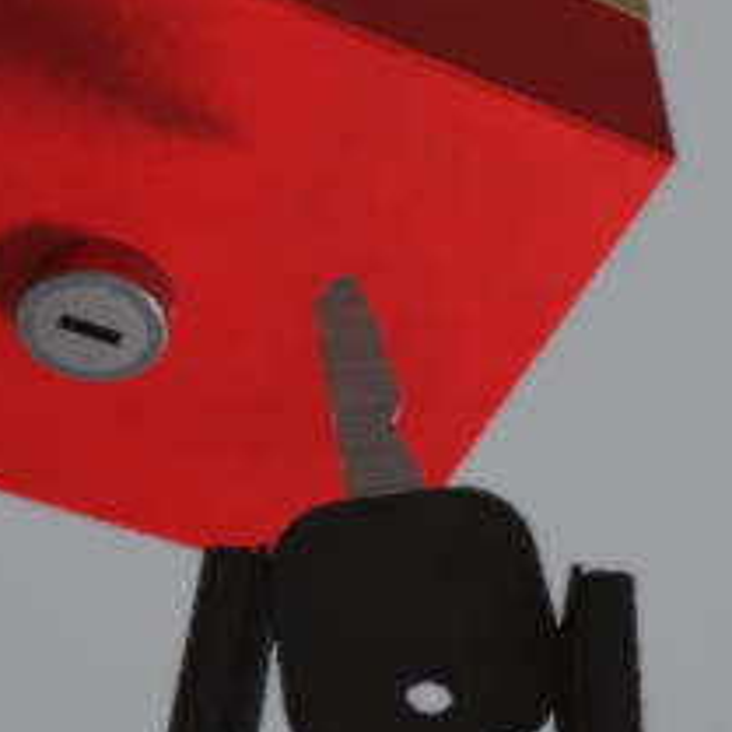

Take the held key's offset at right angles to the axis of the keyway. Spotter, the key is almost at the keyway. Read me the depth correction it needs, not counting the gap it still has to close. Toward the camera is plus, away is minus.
-23 mm
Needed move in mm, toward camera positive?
-23 mm
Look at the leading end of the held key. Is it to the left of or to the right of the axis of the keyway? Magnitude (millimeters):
Right, 26 mm
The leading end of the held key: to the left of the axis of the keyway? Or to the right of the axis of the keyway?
Right
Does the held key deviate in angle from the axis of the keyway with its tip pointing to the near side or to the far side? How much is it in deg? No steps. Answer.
Near side, 5°
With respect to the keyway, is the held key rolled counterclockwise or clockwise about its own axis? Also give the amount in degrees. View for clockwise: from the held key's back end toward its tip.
Counterclockwise, 23°
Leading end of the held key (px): [346, 282]
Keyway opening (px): [90, 329]
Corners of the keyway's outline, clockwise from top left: [62, 312], [125, 333], [118, 346], [56, 326]
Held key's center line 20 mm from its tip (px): [378, 440]
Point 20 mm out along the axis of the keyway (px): [51, 460]
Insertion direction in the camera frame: [-0.01, -0.59, 0.81]
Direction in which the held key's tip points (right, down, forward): [-0.21, -0.68, 0.70]
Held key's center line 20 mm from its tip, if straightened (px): [333, 424]
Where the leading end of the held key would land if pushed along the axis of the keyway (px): [352, 219]
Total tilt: 14°
